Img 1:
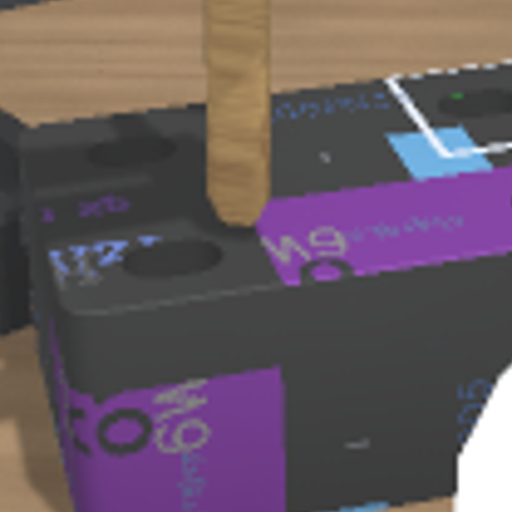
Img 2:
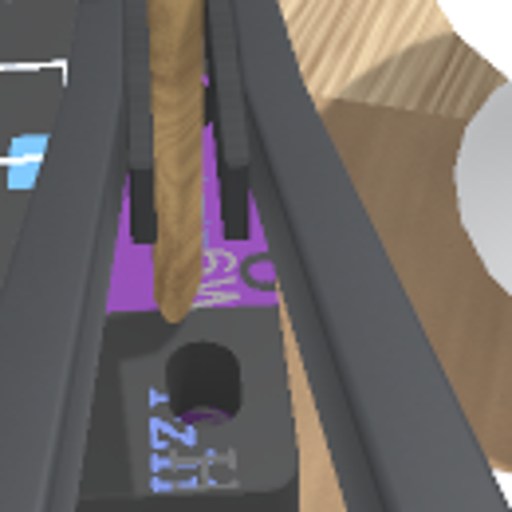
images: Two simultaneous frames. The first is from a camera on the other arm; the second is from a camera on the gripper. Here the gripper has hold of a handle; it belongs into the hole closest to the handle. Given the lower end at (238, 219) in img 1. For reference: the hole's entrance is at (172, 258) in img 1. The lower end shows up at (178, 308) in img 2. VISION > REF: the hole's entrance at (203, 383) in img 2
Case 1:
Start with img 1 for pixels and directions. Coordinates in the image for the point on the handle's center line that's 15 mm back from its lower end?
(238, 117)

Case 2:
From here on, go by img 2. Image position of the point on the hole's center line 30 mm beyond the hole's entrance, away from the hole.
(194, 195)

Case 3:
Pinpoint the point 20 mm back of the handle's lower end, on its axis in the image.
(177, 184)

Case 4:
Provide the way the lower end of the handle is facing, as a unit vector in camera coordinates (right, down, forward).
[0.04, 0.84, 0.54]

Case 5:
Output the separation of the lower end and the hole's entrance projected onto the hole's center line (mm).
3.0

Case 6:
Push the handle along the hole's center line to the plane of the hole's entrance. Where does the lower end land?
(179, 325)

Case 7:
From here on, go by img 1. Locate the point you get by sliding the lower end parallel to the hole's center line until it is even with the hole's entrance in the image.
(239, 239)

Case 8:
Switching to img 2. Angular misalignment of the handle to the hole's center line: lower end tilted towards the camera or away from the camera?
Towards

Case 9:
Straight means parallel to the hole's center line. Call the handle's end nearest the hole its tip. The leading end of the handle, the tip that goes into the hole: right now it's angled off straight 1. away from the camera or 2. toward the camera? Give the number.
2

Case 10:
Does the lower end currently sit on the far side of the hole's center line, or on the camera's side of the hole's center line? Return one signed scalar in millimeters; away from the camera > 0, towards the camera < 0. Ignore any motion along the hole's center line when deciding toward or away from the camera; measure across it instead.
9.3

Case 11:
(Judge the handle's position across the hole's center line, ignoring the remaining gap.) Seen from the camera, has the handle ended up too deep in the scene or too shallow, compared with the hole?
Too deep

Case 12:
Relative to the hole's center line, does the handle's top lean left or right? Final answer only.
Right

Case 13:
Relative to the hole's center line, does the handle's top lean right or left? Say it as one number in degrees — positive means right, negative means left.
2.0

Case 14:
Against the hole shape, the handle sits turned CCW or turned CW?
CW

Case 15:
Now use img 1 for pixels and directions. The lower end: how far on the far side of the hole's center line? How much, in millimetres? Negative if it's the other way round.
4.1
